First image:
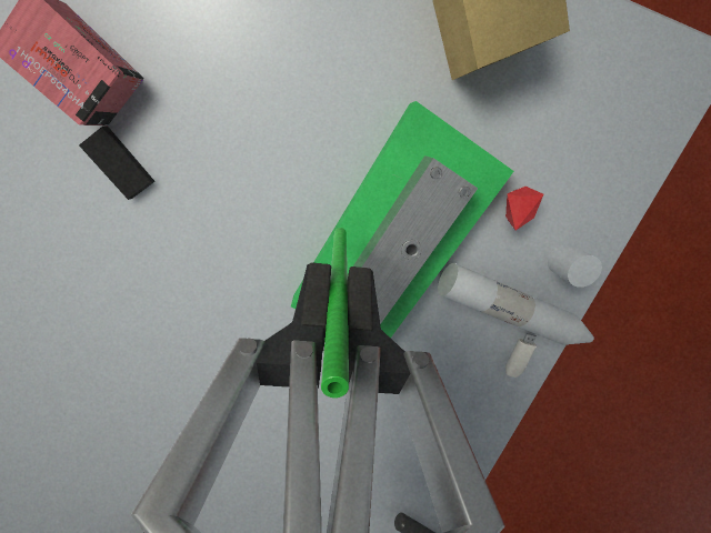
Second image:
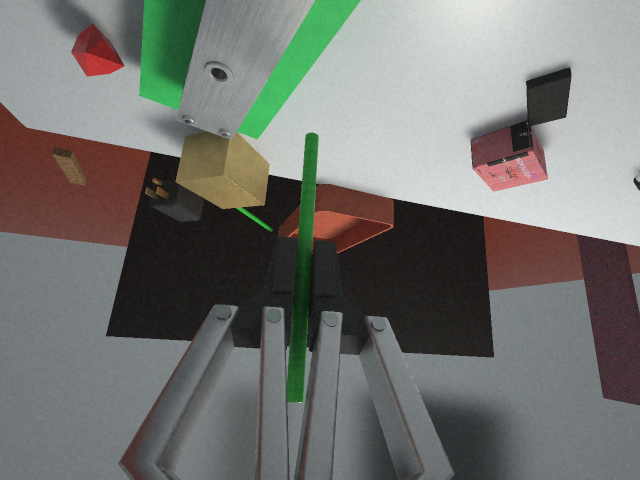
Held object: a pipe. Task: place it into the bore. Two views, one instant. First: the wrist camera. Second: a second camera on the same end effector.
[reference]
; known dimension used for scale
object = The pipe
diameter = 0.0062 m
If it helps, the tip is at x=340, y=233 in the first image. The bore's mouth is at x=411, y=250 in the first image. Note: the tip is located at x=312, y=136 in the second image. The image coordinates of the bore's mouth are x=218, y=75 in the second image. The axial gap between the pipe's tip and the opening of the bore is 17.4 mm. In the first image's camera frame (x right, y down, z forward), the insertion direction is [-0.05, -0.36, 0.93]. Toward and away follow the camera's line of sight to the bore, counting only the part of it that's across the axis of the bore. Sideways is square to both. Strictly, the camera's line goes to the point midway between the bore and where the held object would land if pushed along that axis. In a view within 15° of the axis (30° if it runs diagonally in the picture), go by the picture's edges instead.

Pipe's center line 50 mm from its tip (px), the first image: x=338, y=275
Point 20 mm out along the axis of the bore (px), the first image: x=419, y=262
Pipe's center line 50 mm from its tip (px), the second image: x=305, y=240
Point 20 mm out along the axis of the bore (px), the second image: x=210, y=114
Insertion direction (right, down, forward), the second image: [0.07, -0.96, 0.27]
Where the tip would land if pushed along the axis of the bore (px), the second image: x=314, y=104
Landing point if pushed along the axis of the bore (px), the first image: x=340, y=224

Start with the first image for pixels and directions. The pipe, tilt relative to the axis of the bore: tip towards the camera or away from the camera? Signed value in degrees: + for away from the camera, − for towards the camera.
-2

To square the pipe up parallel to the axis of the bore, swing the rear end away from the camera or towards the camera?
Towards

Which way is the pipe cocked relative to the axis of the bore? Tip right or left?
Right

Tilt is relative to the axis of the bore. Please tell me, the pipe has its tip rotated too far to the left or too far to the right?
Too far to the right.

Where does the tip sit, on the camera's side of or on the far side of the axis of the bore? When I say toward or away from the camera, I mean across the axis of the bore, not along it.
Camera's side

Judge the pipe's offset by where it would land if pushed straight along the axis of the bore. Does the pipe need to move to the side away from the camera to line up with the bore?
Yes

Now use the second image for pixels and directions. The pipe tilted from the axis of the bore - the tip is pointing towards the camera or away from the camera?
Away
